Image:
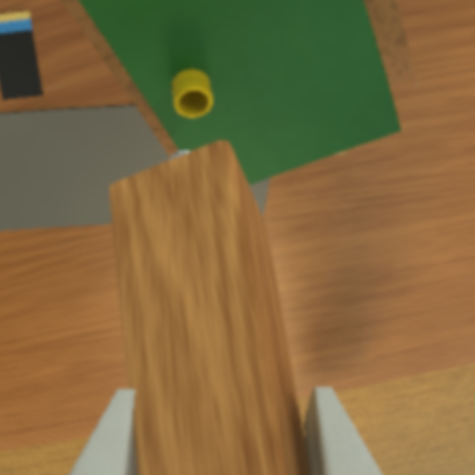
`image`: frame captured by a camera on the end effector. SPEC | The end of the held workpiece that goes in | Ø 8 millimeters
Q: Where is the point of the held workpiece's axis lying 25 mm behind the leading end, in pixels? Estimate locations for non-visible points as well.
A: (192, 220)

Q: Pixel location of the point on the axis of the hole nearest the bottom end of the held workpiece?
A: (200, 148)

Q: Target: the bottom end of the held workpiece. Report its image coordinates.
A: (183, 162)

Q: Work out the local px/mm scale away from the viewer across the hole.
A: 2.8

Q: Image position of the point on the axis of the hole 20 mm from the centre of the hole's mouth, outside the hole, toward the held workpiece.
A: (200, 146)

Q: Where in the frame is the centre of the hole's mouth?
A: (193, 102)

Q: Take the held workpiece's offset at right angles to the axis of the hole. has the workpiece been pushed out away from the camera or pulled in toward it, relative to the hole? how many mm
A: pushed out away from the camera, 3.9 mm

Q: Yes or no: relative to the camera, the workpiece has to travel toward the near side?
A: Yes

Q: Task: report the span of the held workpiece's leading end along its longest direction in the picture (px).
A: 29

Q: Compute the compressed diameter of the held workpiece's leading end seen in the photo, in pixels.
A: 24

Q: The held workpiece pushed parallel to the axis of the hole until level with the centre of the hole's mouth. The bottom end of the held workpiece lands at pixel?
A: (177, 115)

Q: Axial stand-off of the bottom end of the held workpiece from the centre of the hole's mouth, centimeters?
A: 2.06 cm

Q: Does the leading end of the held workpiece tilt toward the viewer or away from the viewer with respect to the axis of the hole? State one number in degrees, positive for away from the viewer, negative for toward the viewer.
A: 7.1

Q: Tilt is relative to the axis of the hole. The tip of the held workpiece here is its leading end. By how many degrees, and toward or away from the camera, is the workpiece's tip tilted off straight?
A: 7.1 degrees, away from the camera.

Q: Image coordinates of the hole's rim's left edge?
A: (178, 104)
